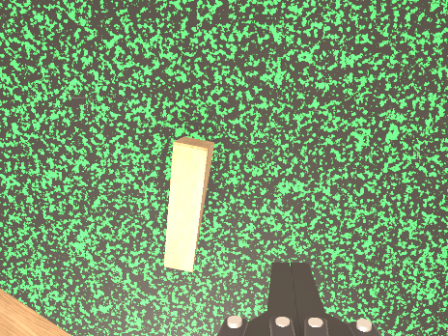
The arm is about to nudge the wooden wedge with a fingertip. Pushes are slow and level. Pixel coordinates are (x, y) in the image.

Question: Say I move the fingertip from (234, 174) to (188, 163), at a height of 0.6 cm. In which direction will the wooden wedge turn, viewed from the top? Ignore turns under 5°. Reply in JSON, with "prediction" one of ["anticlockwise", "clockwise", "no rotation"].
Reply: {"prediction": "anticlockwise"}
